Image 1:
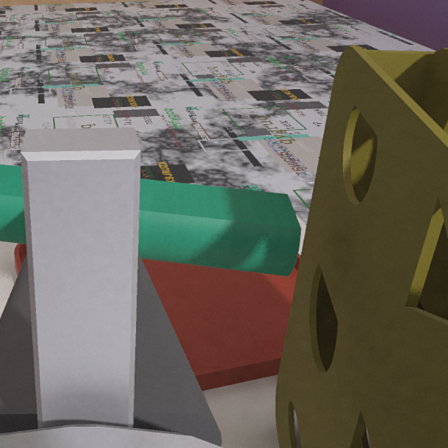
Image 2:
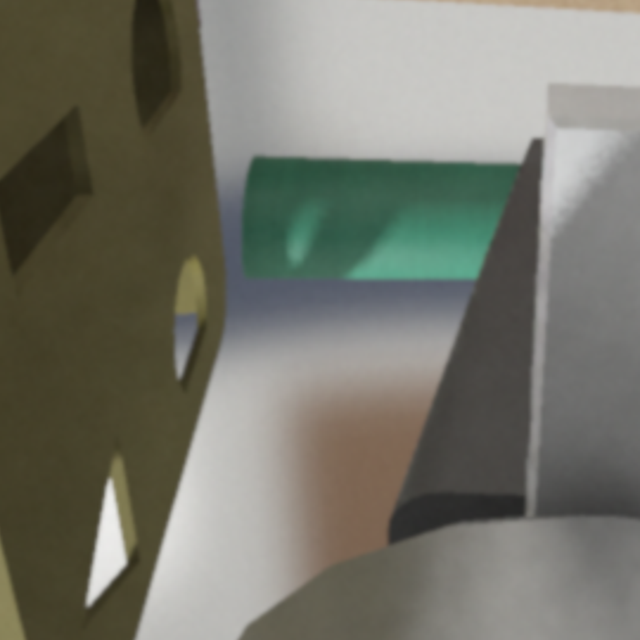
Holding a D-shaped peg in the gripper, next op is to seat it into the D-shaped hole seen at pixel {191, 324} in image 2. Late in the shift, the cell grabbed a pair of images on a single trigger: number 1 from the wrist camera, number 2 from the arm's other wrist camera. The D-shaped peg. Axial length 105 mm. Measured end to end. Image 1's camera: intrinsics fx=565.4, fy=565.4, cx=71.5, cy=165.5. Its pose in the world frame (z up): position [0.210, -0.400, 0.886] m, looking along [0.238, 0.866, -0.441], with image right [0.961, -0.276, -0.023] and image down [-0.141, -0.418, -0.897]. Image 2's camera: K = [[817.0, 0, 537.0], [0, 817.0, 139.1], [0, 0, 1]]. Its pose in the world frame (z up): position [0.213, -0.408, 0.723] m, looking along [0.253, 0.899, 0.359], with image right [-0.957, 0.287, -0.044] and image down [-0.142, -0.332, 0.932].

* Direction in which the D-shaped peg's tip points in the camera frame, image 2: [-0.98, -0.03, -0.18]
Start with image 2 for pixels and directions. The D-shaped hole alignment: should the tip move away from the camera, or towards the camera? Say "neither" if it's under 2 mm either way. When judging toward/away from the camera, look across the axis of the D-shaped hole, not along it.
Away
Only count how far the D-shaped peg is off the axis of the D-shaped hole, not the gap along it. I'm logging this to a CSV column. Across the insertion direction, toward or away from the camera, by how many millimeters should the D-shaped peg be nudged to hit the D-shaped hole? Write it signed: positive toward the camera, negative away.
-14.9
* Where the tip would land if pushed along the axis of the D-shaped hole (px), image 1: [343, 236]
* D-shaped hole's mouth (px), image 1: [358, 150]
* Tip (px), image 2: [252, 218]
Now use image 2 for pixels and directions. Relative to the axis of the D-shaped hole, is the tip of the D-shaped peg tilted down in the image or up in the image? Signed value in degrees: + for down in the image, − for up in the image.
-3
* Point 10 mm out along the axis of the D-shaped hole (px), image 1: [318, 148]
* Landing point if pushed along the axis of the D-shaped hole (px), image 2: [174, 222]
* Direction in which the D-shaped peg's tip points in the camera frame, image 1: [0.99, 0.10, -0.14]
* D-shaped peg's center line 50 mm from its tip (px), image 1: [113, 212]
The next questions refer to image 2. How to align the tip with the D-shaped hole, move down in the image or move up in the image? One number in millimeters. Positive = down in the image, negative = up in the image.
+20.3
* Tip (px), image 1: [289, 232]
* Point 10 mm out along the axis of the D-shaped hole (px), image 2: [242, 321]
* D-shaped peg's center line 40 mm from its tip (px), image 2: [457, 221]
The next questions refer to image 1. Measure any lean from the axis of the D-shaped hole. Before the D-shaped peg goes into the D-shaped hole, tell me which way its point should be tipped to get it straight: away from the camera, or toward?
Toward
